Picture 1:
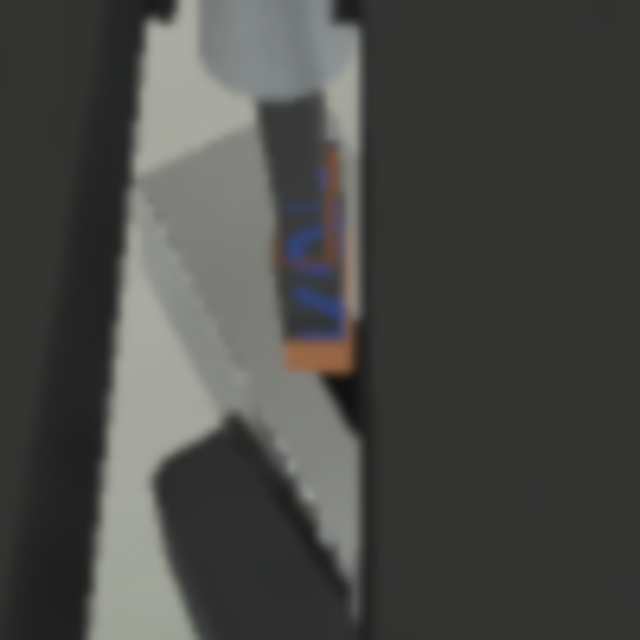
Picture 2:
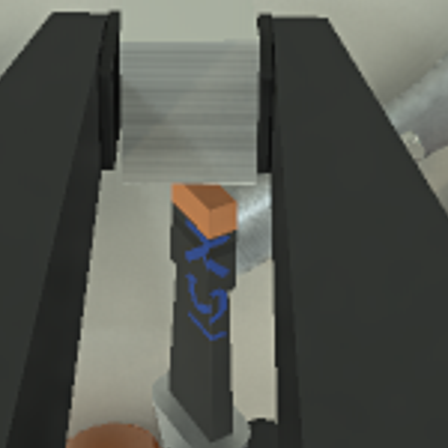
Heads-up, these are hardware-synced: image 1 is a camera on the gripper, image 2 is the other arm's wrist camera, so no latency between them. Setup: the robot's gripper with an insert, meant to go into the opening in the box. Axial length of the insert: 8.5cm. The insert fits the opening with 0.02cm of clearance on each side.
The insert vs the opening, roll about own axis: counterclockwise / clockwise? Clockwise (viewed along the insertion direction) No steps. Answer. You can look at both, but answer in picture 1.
clockwise
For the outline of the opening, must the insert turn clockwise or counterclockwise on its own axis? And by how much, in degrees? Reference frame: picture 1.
29 deg counterclockwise
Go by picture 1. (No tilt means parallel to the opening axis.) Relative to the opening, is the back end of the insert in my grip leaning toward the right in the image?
No
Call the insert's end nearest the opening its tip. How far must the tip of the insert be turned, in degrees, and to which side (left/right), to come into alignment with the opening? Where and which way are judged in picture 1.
5 degrees, left
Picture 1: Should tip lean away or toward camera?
away
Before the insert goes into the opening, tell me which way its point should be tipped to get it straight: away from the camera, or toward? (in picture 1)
Away
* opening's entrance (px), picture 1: (347,366)
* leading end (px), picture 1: (319,313)
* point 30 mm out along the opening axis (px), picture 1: (359,167)
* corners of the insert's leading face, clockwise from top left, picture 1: (292,257), (348,256), (346,371), (288,372)
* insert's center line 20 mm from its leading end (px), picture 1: (298,134)
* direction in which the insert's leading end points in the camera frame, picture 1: [0.06, 0.64, 0.76]
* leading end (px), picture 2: (204,186)
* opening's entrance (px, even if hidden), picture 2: (193,138)
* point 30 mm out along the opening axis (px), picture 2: (192,366)
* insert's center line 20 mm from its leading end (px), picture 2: (201,319)
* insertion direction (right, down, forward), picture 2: [0.02, -0.93, -0.37]
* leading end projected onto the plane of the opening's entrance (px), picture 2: (204,132)
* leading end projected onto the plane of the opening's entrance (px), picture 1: (317,354)
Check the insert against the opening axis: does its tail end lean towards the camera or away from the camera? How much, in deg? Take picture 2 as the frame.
9 deg away
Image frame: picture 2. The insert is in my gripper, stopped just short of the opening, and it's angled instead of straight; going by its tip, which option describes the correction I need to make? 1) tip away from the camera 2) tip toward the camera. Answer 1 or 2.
1
